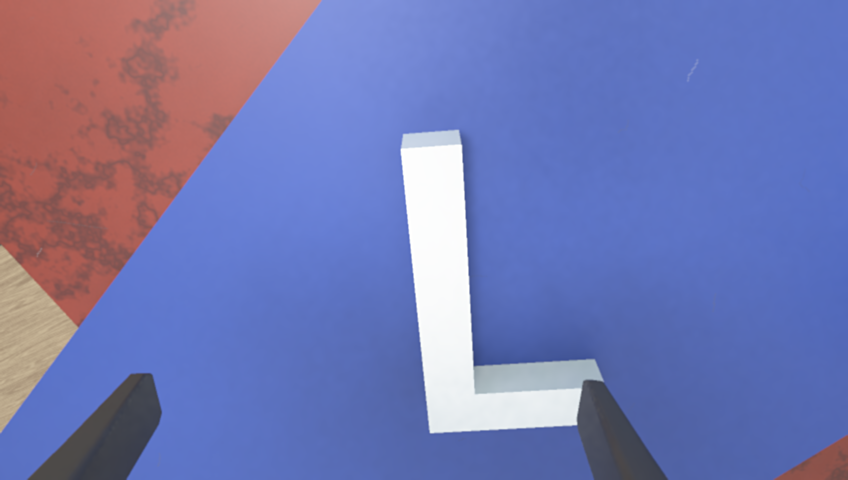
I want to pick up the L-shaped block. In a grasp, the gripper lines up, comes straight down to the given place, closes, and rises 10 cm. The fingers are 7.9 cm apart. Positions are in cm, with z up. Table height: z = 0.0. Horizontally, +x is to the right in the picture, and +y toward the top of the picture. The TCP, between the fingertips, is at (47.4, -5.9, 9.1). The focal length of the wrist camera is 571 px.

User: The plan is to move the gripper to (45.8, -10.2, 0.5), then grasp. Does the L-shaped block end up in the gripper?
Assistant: No.
